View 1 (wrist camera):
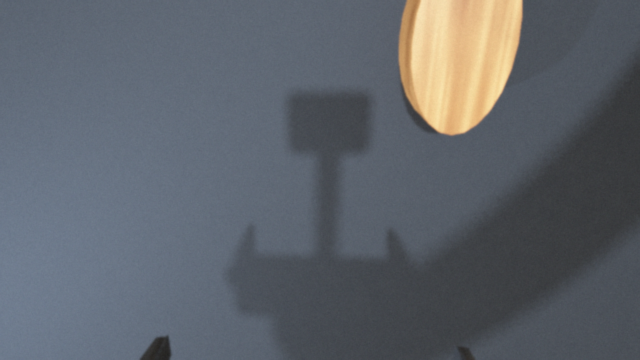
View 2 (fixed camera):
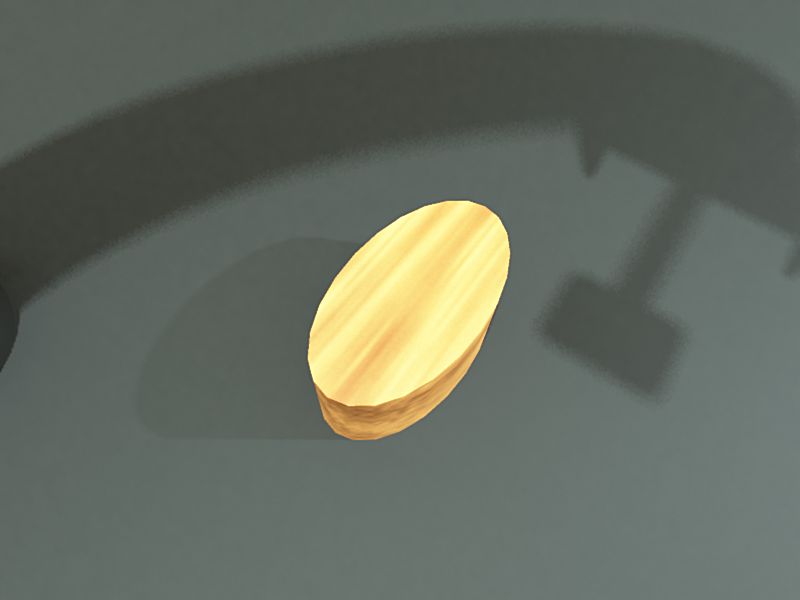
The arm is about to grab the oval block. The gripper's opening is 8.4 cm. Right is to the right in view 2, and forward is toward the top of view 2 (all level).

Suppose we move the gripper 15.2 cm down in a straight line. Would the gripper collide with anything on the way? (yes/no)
yes
